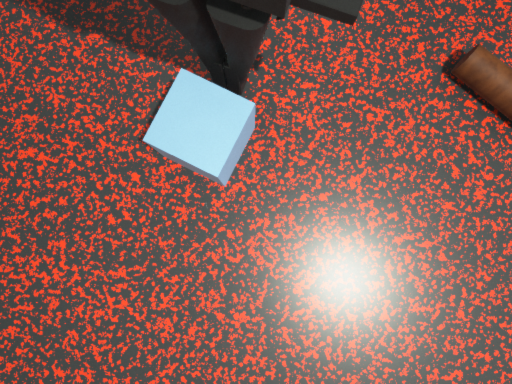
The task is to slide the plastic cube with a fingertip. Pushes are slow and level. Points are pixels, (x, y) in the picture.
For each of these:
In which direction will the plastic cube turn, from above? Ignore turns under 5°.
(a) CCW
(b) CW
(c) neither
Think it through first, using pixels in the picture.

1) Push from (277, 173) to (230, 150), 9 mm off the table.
Center of mass: (205, 133)
The line of the push goes through the center of mass.
That leaves almost no lever to turn it.
Answer: c
